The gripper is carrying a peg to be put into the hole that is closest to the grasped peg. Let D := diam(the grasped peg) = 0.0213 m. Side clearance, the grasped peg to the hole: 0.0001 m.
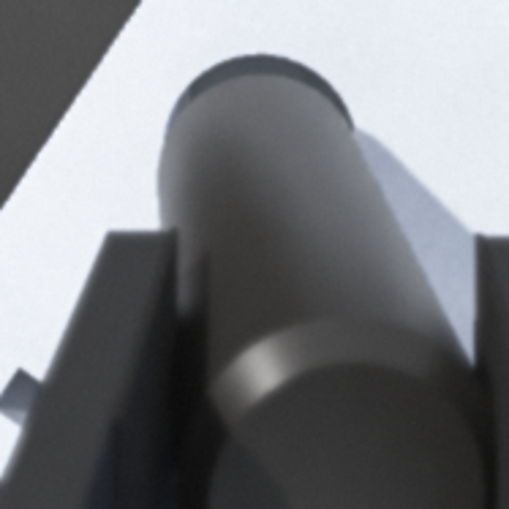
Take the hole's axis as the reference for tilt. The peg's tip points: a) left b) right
a

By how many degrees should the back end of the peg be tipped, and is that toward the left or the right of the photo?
8°, toward the left.

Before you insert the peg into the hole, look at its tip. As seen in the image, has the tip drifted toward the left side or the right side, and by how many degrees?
The left side, 8 degrees
